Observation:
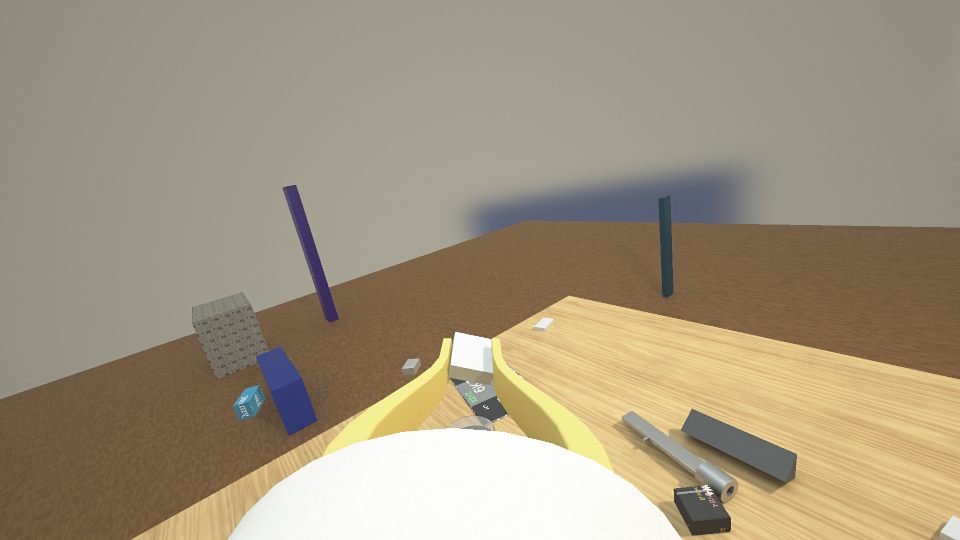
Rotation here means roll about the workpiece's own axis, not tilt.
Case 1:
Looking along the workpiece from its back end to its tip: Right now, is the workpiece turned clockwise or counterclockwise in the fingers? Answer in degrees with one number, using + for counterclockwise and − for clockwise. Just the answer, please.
-13
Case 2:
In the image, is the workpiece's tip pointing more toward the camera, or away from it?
away
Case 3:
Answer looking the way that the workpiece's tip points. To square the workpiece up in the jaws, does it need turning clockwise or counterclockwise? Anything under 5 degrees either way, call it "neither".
counterclockwise
